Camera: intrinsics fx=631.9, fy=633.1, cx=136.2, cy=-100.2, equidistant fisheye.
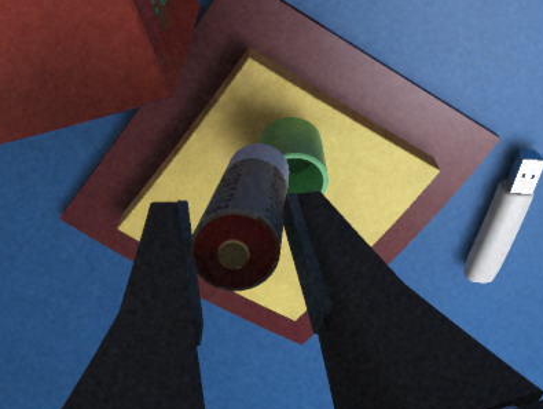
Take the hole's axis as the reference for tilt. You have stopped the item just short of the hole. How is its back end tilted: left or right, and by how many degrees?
Left, 3°
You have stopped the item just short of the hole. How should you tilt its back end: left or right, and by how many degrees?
Right, 3°
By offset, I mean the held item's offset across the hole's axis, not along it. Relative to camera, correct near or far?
Far
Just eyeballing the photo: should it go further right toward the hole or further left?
It should go further right.
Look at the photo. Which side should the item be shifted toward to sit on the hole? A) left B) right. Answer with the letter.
B
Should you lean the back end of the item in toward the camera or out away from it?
away
